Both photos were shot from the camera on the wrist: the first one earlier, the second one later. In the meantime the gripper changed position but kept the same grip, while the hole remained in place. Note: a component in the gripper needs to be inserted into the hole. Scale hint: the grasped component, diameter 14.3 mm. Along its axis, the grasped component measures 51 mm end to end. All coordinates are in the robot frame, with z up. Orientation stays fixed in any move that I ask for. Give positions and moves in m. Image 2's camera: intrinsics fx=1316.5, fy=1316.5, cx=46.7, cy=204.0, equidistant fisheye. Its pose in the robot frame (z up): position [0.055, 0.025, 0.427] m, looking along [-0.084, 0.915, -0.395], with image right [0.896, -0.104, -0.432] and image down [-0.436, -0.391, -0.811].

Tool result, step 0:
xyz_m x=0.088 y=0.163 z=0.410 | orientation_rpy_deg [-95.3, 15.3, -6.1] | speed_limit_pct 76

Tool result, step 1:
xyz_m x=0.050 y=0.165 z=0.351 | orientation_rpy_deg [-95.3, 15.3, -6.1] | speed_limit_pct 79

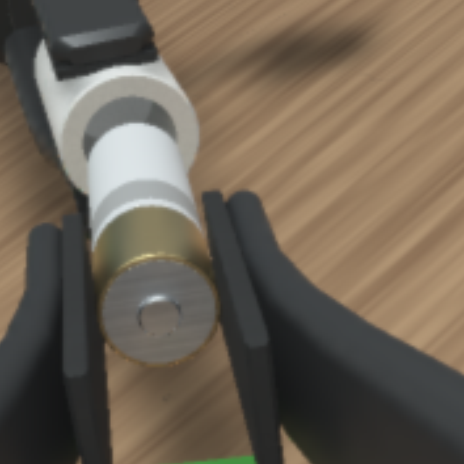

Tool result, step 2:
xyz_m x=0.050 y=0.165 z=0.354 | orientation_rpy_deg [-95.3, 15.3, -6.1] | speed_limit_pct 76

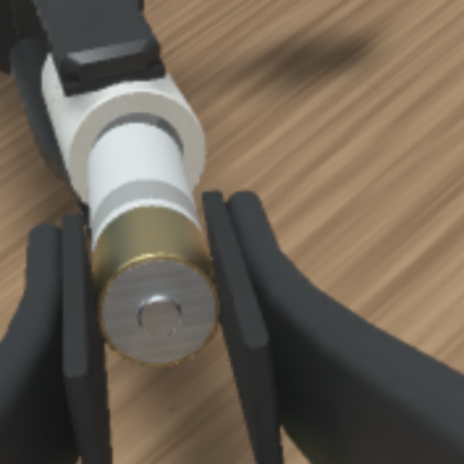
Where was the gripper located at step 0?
x=0.088 y=0.163 z=0.410
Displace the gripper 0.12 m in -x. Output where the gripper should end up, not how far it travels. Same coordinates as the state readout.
x=-0.070 y=0.165 z=0.354
